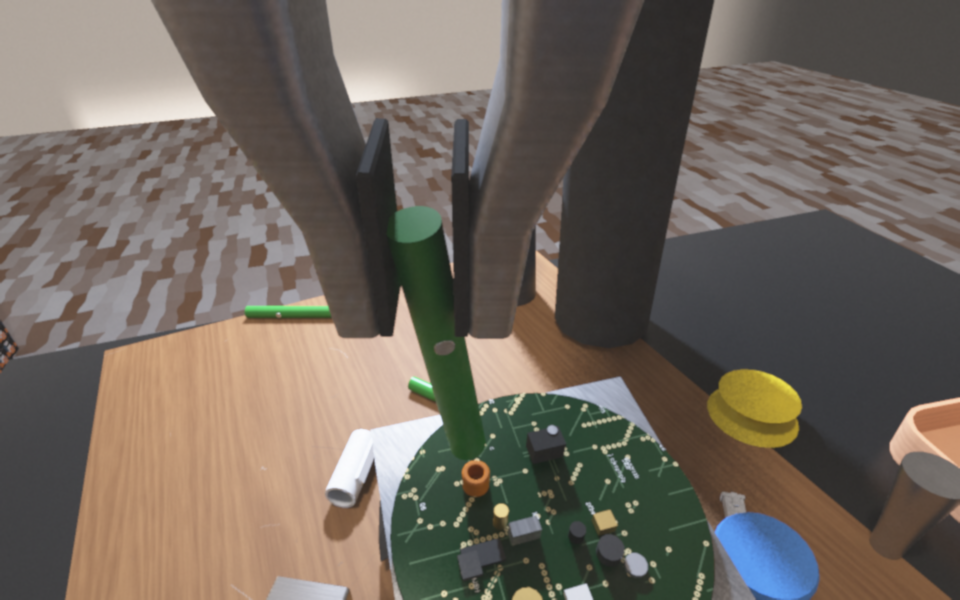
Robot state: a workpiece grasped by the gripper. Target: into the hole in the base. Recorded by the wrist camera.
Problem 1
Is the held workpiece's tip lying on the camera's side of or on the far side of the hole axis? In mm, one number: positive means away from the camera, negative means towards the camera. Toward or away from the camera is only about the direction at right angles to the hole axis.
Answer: -4.1
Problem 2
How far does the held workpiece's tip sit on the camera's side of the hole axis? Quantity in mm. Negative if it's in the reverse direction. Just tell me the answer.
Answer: +4.1
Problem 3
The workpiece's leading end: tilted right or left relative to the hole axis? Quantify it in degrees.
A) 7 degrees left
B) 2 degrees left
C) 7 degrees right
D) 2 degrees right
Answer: C
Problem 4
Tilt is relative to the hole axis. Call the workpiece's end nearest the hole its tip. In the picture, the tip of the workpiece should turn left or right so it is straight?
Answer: left
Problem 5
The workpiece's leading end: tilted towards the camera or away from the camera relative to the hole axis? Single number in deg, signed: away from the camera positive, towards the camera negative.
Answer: +5
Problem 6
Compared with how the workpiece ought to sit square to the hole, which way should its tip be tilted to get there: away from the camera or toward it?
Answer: Toward it
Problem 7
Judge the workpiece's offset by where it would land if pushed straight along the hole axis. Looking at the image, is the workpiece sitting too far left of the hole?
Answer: Yes
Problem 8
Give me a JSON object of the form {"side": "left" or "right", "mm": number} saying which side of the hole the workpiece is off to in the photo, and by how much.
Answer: {"side": "left", "mm": 1.6}
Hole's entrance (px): [475, 472]
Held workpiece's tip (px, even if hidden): [470, 454]
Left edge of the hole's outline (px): [467, 471]
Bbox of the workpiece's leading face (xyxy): [464, 448, 475, 459]
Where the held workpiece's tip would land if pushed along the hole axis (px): [470, 485]
